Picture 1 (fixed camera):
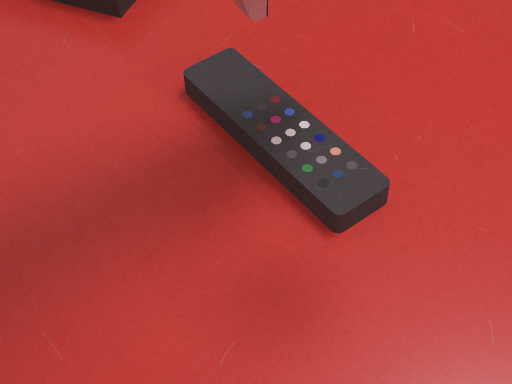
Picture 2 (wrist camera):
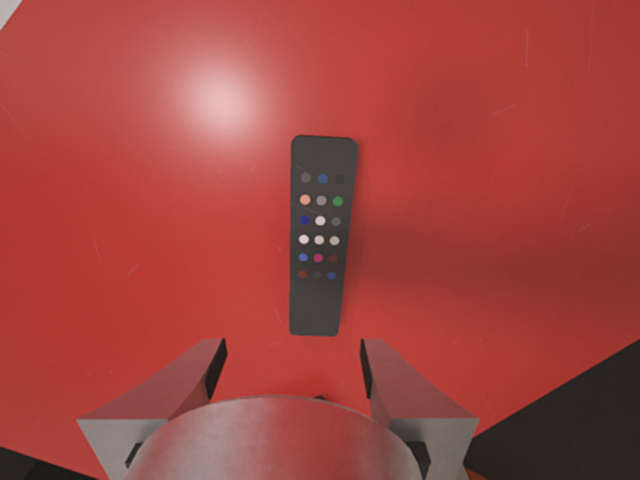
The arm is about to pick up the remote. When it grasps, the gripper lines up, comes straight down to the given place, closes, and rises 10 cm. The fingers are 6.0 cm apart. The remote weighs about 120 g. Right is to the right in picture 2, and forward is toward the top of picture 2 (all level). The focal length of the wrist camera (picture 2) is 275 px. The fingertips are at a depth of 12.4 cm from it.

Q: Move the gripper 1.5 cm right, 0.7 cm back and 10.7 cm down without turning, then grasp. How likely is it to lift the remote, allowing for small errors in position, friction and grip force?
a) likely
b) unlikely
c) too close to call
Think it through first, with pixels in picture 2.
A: Open fingertips: [285, 251] and [358, 252]
Their height above the table: 1.4 cm
Way in: clear.
The fingers overlap it by 0.4 cm from their tips.
Width at the pads: 4.6 cm
Once gripped, the pads press on it head-on.
Weight: about 120 g
Center of mass: [318, 248], 0.1 cm horizontally from the middle of where it's gripped
The pads can hold that.
Answer: a
